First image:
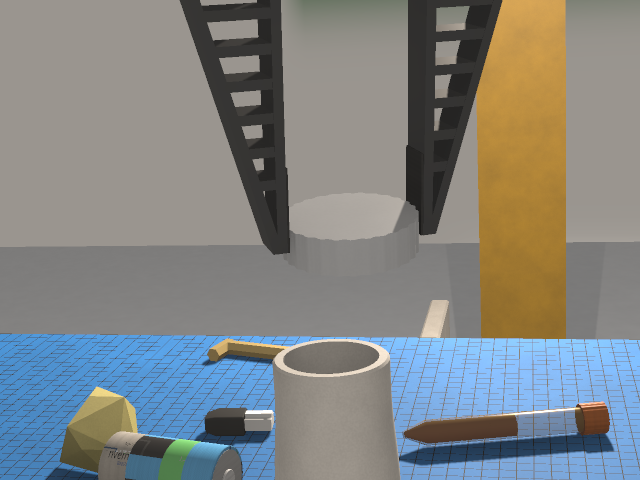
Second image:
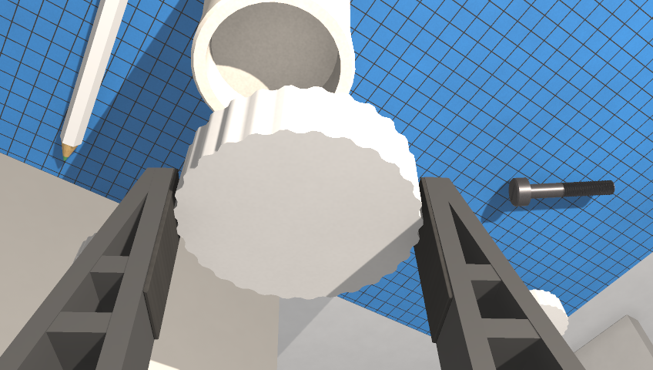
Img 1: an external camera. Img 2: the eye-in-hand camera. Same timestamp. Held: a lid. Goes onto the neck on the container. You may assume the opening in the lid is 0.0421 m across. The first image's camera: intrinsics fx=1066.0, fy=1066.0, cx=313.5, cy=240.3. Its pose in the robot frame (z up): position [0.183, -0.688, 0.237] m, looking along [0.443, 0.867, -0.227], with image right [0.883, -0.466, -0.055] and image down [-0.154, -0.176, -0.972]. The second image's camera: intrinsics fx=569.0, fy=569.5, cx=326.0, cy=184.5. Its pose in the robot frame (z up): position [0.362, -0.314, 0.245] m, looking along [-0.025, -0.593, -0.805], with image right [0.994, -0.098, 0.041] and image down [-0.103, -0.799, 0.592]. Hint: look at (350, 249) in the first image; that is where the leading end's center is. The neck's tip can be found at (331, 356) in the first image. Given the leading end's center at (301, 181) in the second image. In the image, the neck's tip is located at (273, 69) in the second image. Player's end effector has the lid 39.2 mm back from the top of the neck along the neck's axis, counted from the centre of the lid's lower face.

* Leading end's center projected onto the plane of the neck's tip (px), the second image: (300, 92)

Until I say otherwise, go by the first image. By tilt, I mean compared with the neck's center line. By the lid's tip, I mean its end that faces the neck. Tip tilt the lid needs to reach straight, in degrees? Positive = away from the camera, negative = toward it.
-8°

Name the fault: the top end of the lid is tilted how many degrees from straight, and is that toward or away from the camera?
8 degrees toward the camera

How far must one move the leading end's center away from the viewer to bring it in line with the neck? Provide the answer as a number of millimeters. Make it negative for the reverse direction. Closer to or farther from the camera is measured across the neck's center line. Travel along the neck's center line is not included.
+3.6
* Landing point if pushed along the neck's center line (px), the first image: (355, 359)
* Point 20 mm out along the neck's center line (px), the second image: (270, 107)

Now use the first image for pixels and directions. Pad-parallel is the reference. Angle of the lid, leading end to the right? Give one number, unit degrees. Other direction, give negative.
+2
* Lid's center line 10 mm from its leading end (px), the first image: (349, 221)
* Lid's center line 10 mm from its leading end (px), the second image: (299, 217)
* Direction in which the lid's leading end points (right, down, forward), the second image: [0.01, -0.69, 0.72]
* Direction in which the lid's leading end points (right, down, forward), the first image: [0.05, 0.93, 0.36]
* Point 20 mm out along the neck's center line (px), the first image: (328, 302)

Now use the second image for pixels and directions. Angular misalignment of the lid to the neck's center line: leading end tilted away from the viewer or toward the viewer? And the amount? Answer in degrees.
8° toward
